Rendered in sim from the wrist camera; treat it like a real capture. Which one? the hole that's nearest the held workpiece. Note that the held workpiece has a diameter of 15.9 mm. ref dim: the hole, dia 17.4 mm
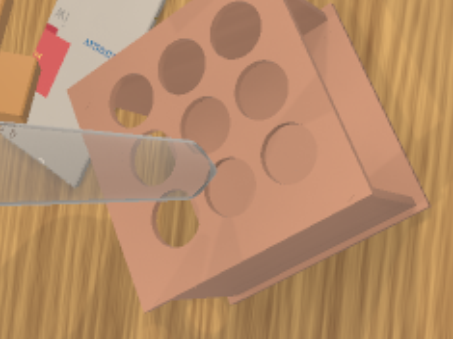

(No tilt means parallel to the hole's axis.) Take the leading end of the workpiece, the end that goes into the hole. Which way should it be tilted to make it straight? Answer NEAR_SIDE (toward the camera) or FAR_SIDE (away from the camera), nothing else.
NEAR_SIDE
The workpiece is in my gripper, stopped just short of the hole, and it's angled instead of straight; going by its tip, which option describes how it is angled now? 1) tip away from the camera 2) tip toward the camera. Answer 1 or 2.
1
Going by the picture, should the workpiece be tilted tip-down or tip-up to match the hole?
tip-down
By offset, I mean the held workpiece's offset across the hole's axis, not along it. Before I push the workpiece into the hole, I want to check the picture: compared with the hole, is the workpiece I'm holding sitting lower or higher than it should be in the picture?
higher
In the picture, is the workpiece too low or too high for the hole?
It's too high in the picture.
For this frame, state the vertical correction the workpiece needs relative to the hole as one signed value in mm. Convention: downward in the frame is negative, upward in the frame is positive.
-3.6 mm
